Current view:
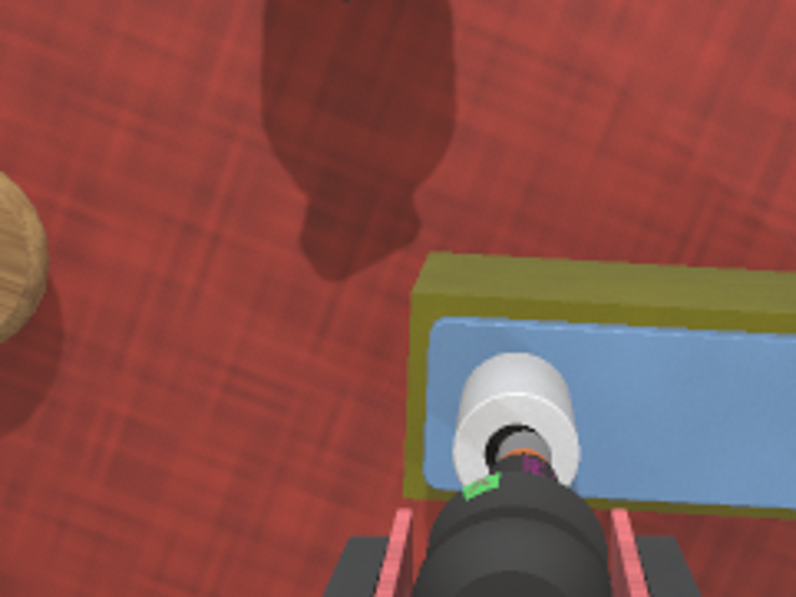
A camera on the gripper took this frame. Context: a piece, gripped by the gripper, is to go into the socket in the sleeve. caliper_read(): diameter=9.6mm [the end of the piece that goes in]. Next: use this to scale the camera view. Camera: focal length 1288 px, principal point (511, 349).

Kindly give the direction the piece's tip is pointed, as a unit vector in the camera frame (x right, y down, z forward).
[0.03, -0.18, 0.98]
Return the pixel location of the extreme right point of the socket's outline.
(546, 454)
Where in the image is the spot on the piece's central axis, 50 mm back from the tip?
(517, 550)
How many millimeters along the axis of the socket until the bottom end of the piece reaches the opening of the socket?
1.8 mm
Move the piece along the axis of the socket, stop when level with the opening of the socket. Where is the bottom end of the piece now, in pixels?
(524, 453)
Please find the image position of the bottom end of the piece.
(524, 456)
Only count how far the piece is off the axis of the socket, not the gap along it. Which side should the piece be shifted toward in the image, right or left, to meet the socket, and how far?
Left, 1.5 mm
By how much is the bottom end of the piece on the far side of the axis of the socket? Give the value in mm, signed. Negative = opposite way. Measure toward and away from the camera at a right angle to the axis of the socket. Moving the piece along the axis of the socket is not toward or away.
-0.1
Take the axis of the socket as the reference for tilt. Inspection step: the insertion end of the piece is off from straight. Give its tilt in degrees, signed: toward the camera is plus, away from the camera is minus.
-2°
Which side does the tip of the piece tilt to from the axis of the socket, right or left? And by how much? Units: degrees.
right, 2°
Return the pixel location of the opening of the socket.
(516, 454)
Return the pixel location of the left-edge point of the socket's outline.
(485, 455)
